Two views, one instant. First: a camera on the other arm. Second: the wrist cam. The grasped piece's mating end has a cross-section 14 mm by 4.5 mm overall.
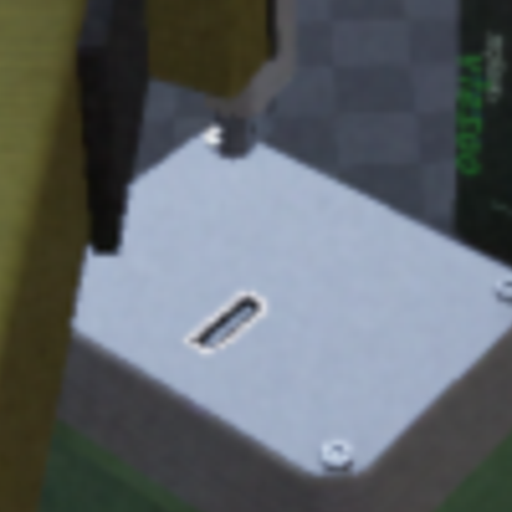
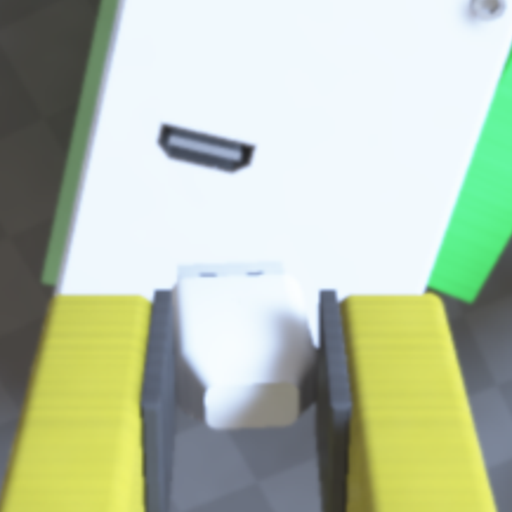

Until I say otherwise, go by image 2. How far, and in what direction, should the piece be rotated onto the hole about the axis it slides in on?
14 degrees clockwise
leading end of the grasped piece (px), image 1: (250, 138)
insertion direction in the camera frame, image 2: [0.00, -0.47, 0.88]
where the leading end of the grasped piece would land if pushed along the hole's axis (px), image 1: (258, 312)
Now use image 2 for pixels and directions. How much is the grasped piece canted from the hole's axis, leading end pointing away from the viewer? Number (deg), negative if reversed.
1
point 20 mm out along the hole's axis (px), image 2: (201, 201)
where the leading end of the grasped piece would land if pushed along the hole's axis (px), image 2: (231, 170)
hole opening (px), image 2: (204, 150)
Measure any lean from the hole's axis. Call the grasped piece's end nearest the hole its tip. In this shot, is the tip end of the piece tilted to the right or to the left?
It's tilted to the left.
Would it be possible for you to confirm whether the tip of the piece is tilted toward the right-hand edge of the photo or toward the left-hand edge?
It is tilted toward the left-hand edge.
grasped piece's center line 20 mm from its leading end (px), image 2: (241, 346)
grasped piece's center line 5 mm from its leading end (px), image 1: (249, 111)
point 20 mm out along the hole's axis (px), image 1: (224, 232)
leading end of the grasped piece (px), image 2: (229, 276)
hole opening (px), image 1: (229, 322)
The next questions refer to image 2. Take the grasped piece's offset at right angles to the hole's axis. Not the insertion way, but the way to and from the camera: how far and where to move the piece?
3 mm closer to the camera
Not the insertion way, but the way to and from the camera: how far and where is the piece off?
3 mm too far from the camera
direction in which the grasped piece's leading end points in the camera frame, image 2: [-0.09, -0.46, 0.88]
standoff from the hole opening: 38 mm
